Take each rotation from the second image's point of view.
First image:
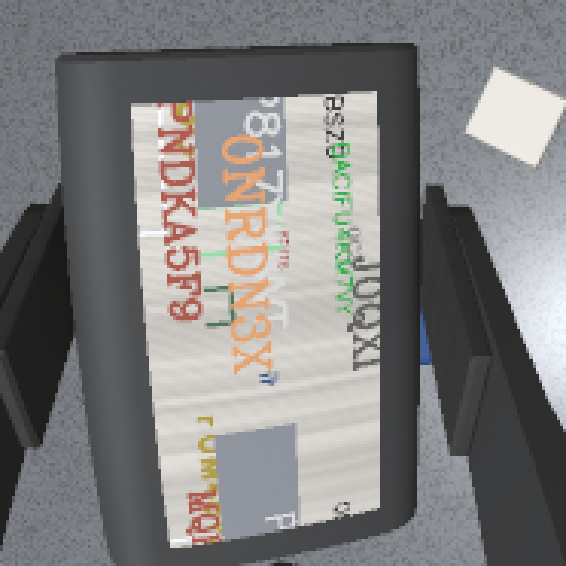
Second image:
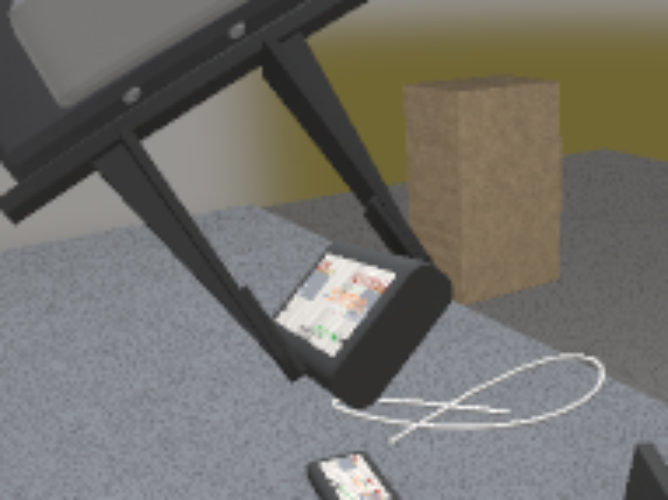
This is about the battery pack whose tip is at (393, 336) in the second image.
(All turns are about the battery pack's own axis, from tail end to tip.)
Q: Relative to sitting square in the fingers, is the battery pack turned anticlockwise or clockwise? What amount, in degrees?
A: Anticlockwise, 17 degrees
